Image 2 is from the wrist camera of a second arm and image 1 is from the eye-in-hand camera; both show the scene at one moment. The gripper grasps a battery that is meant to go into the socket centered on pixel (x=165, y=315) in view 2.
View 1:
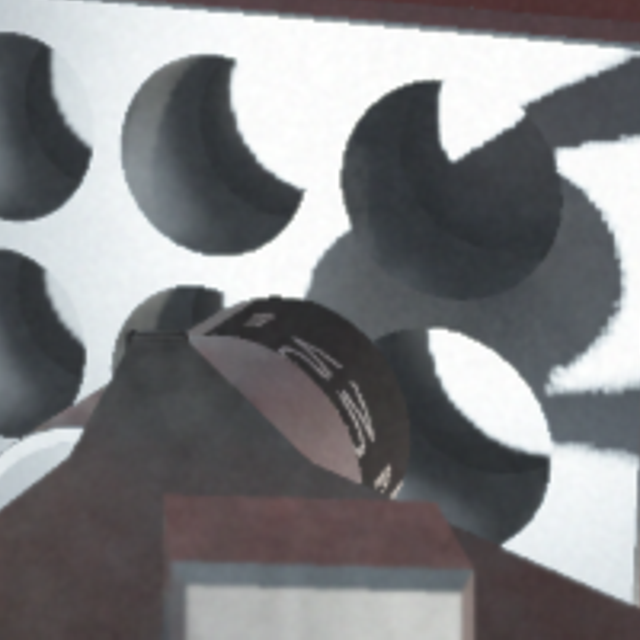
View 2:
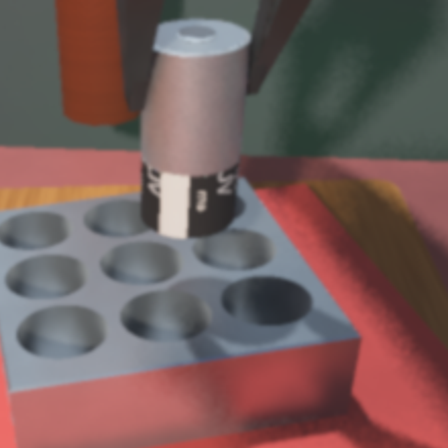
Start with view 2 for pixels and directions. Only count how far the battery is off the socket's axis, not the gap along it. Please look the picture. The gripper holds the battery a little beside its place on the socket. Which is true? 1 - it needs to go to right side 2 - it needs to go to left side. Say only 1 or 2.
2

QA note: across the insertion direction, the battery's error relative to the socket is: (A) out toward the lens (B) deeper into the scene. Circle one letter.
B

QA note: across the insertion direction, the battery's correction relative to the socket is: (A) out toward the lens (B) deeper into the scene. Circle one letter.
A

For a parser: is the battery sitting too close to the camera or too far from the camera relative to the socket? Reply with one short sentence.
It is too far from the camera.
